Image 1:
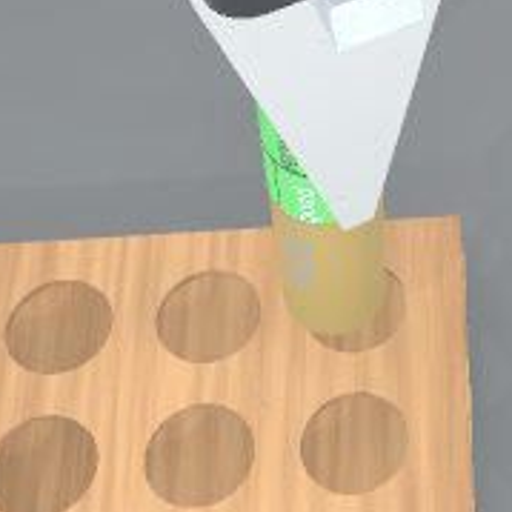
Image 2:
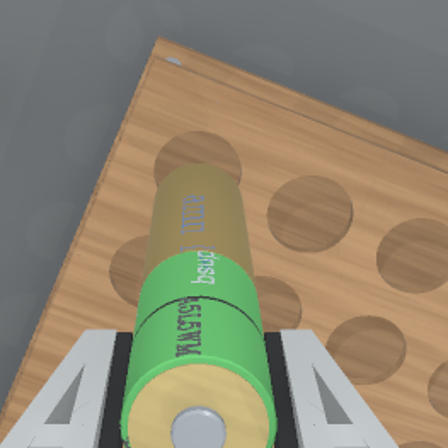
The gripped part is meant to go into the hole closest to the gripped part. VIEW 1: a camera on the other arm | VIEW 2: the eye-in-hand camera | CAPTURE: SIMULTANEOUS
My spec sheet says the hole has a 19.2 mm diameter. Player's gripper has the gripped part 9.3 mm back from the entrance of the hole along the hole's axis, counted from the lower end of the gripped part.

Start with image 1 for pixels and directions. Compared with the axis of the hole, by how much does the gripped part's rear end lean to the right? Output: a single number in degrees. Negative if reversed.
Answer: 5.1

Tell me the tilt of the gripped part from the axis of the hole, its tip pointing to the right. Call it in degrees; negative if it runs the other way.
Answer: -5.1

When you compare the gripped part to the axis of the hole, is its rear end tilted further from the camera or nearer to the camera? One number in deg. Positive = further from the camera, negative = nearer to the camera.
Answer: 1.1
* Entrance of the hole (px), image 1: (355, 305)
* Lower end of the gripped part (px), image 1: (334, 290)
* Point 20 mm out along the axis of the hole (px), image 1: (342, 256)
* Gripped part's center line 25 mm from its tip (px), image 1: (329, 219)
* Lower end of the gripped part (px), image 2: (198, 204)
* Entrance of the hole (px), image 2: (197, 171)
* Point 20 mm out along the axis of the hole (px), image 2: (198, 218)
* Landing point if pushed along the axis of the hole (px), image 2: (198, 184)
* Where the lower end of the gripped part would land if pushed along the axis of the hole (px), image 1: (340, 312)

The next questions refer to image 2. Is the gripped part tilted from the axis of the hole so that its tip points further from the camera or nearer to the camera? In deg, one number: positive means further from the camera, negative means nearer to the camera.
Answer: 5.2

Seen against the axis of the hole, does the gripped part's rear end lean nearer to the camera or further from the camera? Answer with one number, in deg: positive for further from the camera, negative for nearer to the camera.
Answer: -5.2
